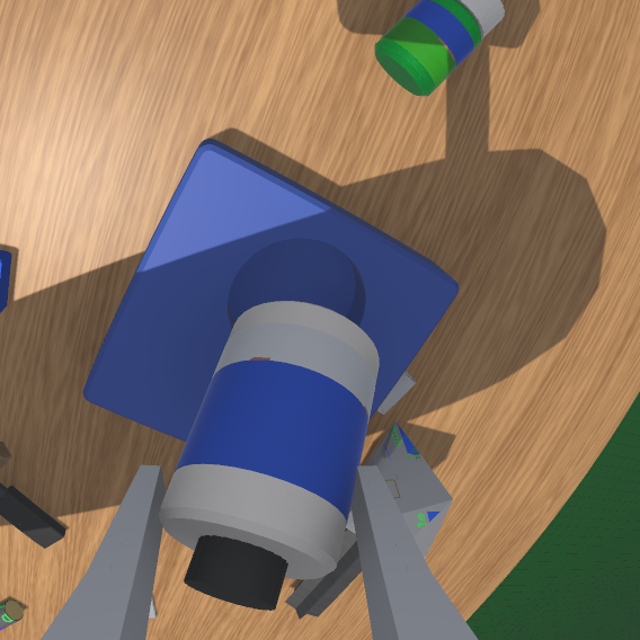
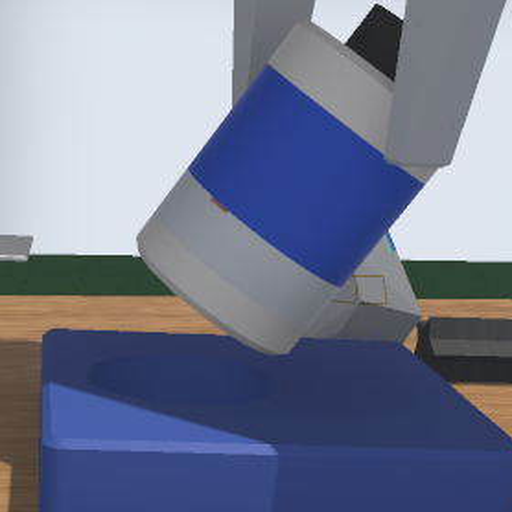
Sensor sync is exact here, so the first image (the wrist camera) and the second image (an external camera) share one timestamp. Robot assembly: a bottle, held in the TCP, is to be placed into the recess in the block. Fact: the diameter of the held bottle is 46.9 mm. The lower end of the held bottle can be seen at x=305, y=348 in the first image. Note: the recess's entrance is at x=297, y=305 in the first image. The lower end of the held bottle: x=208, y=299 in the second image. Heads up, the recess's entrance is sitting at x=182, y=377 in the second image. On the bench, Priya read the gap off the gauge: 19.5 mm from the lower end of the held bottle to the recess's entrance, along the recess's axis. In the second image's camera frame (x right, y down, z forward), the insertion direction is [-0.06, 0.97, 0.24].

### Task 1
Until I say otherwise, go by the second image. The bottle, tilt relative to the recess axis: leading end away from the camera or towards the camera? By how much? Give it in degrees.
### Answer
1.9 degrees away

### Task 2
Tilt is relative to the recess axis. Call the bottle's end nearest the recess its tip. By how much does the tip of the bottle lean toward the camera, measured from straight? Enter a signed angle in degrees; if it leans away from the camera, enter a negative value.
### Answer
-1.9°

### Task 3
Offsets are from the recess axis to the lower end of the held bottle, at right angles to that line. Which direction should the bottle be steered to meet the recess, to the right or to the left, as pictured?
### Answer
It should be steered to the left.

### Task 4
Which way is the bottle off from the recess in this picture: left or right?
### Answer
right

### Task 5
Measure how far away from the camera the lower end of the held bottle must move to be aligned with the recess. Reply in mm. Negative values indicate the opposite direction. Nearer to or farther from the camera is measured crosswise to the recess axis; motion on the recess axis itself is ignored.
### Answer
-3

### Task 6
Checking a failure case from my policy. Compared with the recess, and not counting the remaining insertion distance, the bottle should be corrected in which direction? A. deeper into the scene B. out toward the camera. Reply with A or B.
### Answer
B

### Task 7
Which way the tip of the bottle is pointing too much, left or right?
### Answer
It points too much to the left.

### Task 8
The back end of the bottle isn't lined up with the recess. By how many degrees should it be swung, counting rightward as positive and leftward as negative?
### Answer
-33.4°
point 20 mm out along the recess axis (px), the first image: x=307, y=331
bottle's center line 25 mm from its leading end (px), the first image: x=285, y=416
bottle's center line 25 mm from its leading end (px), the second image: x=271, y=218
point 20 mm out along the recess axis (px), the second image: x=188, y=298
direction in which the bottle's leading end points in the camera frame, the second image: [-0.59, 0.76, 0.25]
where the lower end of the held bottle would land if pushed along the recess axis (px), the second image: x=203, y=375
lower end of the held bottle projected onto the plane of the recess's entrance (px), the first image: x=296, y=322

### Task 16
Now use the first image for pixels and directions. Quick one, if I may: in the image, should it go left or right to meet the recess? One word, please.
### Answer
right

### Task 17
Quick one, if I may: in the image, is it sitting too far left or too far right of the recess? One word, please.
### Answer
left
